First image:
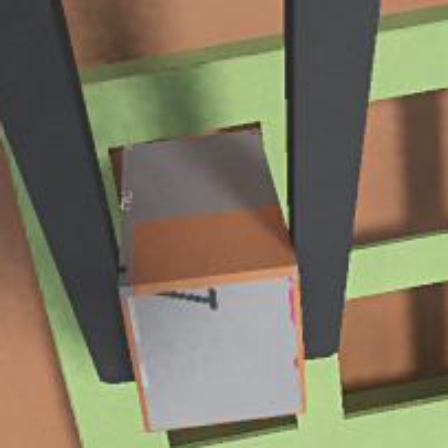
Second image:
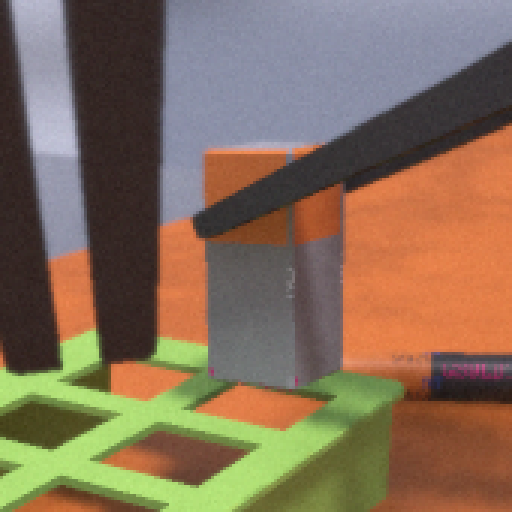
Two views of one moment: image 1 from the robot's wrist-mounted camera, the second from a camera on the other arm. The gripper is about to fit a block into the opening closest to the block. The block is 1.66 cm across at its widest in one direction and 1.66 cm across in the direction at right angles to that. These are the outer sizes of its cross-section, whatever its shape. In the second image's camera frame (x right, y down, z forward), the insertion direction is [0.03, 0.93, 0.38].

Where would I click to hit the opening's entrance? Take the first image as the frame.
[196, 209]
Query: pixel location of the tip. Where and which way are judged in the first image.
[198, 199]
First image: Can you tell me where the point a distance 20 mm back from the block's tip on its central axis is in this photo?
[207, 270]
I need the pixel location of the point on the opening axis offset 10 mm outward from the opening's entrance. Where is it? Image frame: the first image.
[204, 234]
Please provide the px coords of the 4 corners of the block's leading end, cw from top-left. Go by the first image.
[129, 148], [252, 133], [262, 246], [147, 260]
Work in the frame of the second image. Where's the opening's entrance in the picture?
[260, 402]
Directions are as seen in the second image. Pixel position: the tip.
[276, 376]
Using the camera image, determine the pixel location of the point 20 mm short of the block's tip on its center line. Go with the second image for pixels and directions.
[275, 258]
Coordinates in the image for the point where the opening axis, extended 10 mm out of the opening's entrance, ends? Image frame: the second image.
[261, 346]
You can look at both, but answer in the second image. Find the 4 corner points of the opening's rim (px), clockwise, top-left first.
[180, 408], [239, 376], [338, 395], [284, 430]
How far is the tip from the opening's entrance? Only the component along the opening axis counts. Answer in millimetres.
5.2 mm
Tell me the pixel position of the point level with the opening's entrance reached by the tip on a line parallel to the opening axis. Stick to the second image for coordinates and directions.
[275, 405]
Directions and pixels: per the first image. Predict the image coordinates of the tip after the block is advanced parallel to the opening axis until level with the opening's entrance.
[194, 186]
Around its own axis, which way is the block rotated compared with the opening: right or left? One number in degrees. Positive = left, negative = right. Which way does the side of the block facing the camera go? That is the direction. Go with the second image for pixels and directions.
2
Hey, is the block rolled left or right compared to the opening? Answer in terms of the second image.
Left
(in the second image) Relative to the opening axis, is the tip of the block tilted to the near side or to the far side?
Near side
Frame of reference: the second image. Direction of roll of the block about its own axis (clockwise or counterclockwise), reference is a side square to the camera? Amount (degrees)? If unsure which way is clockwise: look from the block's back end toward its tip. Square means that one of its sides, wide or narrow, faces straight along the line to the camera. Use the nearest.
31° clockwise
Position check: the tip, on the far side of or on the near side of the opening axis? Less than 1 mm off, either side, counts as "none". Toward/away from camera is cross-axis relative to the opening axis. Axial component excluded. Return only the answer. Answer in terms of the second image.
Near side
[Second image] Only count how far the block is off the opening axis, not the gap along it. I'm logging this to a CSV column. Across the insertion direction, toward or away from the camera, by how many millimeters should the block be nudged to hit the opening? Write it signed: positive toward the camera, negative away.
-1.6
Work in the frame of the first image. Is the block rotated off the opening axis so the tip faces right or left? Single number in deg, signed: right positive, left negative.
5
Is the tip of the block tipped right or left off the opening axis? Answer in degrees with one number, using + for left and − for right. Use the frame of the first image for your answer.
-5
